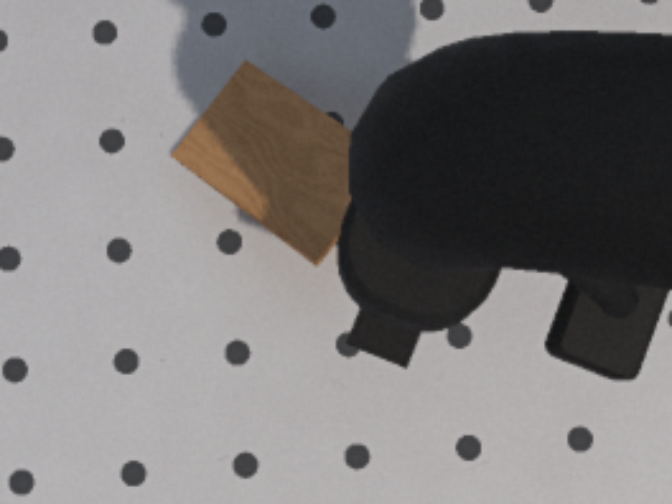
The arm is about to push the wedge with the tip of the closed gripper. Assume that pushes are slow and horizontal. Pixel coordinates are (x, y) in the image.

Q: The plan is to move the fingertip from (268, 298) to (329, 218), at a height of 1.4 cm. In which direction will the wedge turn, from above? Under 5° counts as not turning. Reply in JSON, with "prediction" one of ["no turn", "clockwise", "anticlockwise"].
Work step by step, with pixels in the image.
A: In the image, it goes mostly up.
The center of mass is at (301, 175).
The push's line passes right of the center of mass.
Pushing up, right of the center of mass, turns it counterclockwise.
Answer: {"prediction": "anticlockwise"}
